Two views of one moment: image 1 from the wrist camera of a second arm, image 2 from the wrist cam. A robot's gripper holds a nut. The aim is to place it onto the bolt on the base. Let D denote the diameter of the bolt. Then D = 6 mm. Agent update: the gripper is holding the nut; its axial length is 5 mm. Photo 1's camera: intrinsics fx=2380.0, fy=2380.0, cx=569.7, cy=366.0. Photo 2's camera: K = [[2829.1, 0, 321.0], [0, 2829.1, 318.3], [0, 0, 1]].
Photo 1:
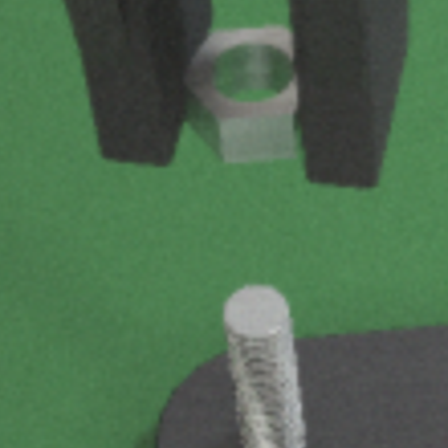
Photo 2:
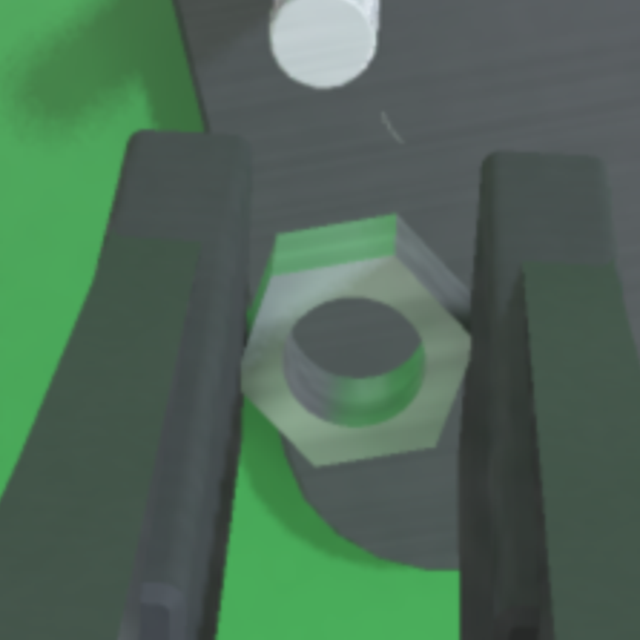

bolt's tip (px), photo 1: [255, 310]
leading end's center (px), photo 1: [257, 118]
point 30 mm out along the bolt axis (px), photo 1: [224, 82]
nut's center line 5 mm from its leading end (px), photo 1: [252, 73]
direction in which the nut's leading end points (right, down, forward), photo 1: [-0.03, 0.62, 0.78]
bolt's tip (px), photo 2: [322, 40]
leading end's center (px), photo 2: [357, 315]
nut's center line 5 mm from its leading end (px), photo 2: [354, 361]
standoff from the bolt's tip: 28 mm
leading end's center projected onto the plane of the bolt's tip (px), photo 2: [372, 78]
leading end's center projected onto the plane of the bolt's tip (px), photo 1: [283, 333]
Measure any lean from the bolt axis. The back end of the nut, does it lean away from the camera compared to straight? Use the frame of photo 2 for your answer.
No
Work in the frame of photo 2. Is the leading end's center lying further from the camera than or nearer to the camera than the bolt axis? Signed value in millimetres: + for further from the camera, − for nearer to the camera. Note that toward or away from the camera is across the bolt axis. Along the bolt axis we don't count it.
2
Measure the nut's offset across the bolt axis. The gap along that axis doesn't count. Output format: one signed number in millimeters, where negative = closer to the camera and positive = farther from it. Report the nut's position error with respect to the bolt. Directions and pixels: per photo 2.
2
